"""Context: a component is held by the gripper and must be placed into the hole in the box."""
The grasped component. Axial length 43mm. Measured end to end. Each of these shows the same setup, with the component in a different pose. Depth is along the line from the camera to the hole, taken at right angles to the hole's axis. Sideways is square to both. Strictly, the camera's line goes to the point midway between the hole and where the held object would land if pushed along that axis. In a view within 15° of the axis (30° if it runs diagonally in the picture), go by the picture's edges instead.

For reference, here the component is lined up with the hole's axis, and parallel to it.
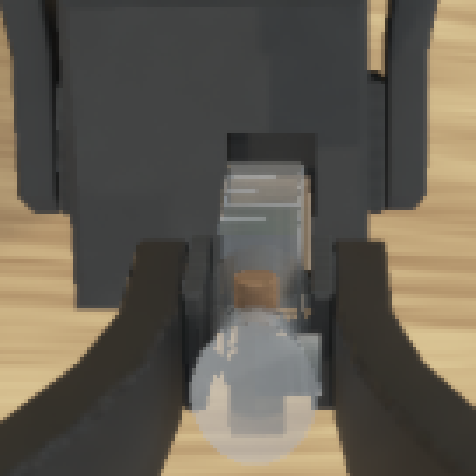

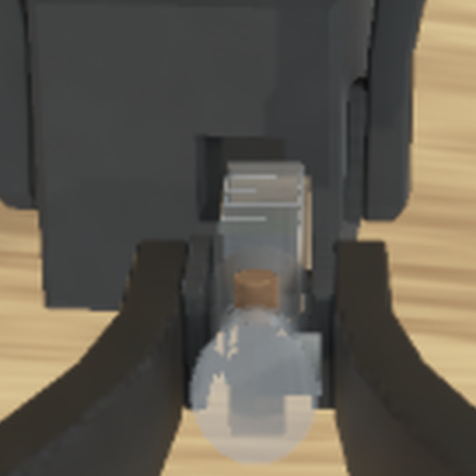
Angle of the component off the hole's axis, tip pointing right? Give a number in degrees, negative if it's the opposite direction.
-5
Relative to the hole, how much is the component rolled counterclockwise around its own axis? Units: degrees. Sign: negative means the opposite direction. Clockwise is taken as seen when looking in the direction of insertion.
+1
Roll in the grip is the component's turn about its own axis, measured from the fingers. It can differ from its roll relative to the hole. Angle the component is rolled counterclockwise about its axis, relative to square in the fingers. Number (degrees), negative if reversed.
0
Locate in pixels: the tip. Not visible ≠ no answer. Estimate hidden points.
[268, 216]

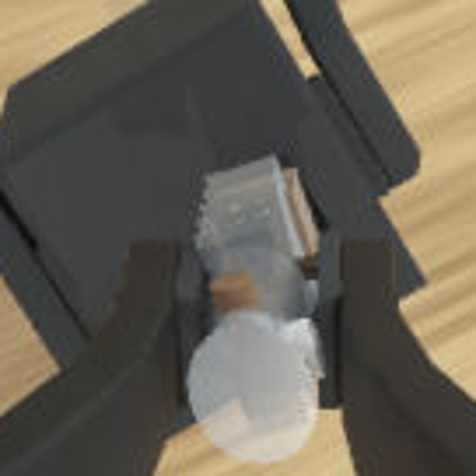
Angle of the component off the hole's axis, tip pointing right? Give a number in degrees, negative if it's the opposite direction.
+7
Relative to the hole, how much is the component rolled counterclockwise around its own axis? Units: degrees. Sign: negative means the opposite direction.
-12
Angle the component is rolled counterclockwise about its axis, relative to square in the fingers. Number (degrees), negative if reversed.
+18
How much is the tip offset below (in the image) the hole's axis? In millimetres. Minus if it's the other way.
-1
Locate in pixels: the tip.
[267, 216]

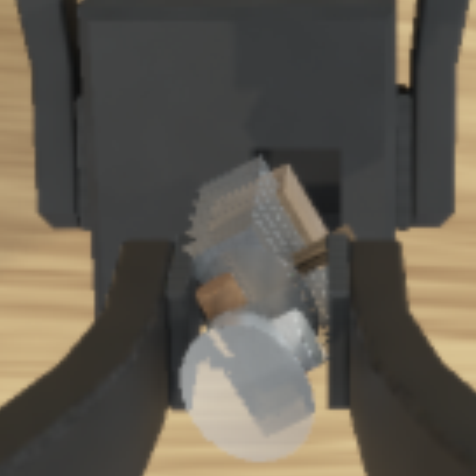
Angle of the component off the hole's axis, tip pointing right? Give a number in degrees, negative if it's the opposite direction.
+1
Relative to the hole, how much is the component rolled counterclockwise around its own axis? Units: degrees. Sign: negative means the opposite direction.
+29
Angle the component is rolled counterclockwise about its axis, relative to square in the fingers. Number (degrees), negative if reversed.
+29
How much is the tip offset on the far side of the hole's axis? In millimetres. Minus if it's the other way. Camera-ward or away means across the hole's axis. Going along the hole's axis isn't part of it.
0
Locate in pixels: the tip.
[271, 216]

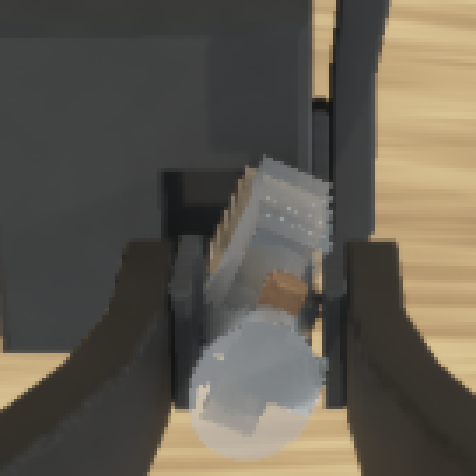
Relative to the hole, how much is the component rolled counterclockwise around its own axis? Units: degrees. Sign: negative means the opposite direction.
-24
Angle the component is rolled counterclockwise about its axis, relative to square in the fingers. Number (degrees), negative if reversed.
-24
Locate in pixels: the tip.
[268, 217]

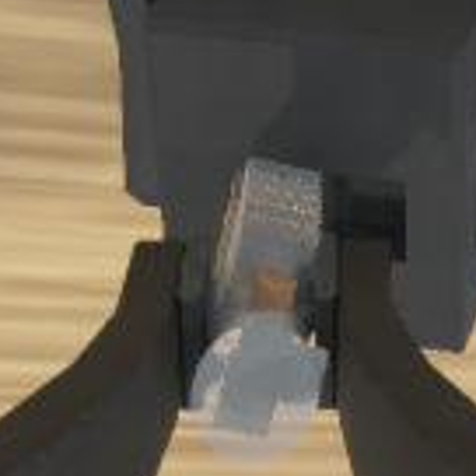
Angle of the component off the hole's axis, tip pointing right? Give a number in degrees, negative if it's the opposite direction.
-9
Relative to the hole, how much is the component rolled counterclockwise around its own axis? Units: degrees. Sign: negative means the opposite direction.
-14
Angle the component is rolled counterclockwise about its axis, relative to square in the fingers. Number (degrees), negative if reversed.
-14
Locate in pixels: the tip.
[269, 216]

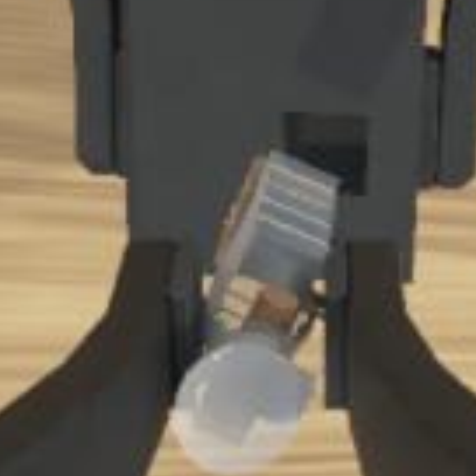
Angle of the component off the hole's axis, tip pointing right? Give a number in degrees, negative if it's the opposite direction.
+1
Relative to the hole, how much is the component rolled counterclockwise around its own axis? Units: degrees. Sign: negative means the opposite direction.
-23
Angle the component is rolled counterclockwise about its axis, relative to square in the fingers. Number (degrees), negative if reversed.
-24
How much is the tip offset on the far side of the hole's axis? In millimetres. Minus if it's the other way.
-1
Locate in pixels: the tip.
[279, 206]

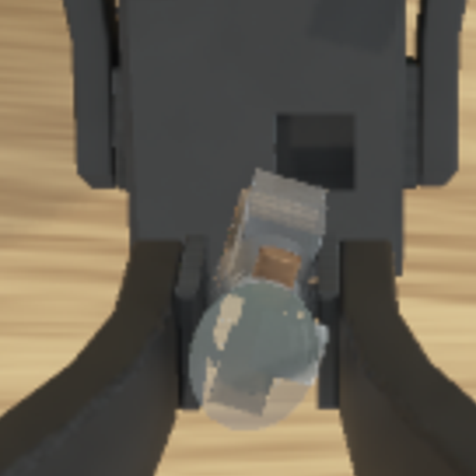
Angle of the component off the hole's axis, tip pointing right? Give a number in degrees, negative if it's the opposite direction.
+1
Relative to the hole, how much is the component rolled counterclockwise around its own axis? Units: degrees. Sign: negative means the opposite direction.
-17
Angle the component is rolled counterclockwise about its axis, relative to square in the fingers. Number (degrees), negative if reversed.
-17
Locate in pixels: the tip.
[271, 239]
